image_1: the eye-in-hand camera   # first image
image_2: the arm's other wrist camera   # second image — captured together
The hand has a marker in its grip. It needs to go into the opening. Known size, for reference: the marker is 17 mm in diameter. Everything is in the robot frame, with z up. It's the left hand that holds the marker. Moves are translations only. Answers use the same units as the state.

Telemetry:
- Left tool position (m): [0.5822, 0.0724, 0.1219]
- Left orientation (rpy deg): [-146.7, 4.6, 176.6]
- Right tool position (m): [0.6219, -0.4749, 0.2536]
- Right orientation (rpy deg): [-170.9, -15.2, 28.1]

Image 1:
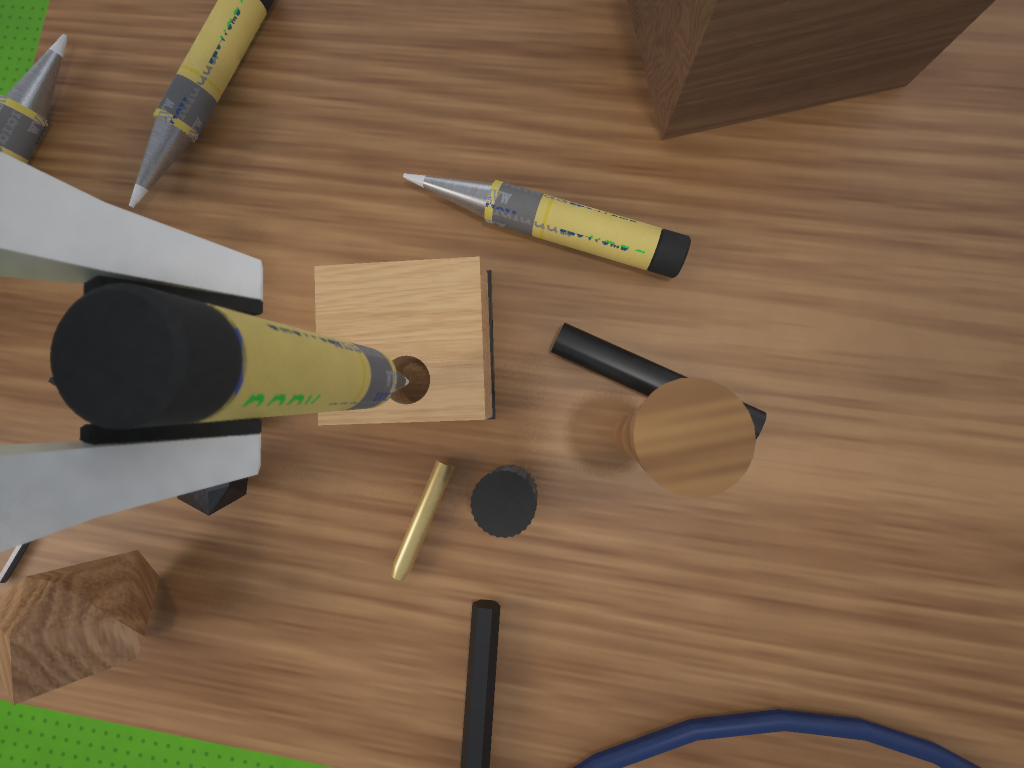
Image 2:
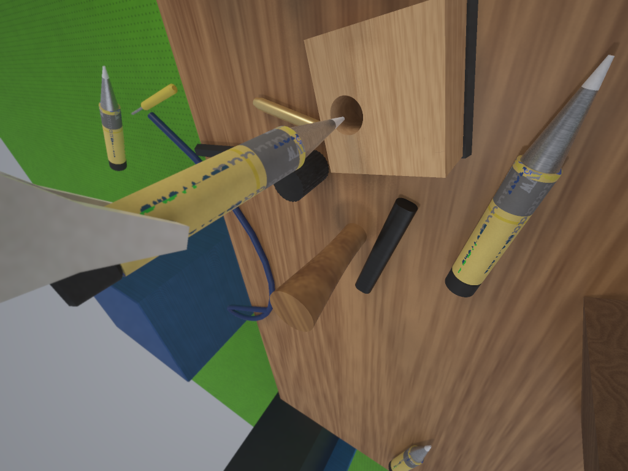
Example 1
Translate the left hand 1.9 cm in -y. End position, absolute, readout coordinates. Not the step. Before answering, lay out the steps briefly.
Now at [0.5822, 0.0724, 0.1219]
Move by [0.0000, -0.0190, 0.0000]
x: 0.5822 + 0.0000 = 0.5822
y: 0.0724 - 0.0190 = 0.0534
z: 0.1219 + 0.0000 = 0.1219
So: [0.5822, 0.0534, 0.1219]
